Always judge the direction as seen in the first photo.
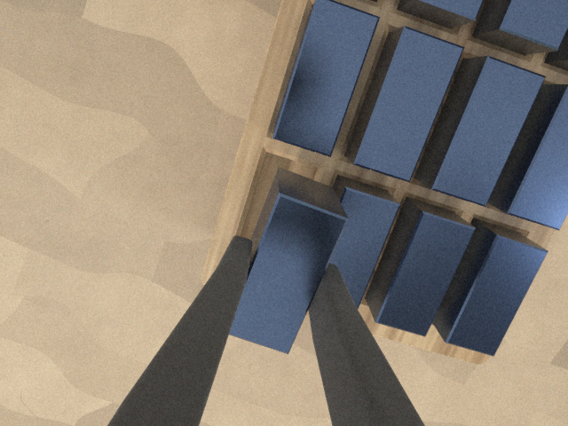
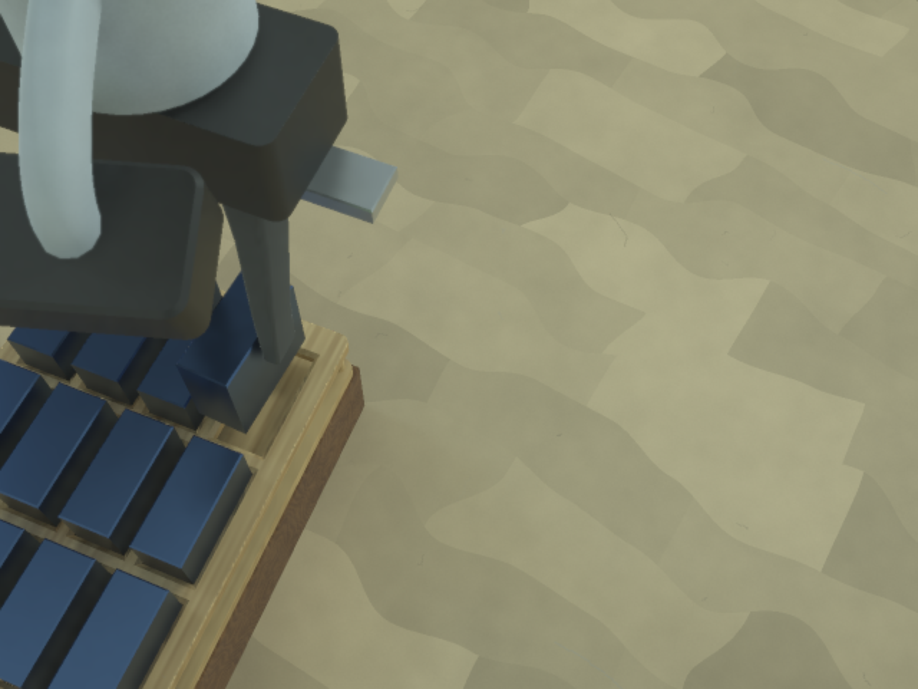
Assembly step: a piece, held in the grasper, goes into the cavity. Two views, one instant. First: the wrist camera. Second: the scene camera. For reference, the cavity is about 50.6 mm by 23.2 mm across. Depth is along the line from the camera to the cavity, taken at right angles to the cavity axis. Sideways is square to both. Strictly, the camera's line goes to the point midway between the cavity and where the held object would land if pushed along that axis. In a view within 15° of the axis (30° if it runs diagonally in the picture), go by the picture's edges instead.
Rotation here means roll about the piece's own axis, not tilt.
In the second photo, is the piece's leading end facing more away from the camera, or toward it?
away
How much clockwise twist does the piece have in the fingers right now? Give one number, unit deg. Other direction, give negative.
+3
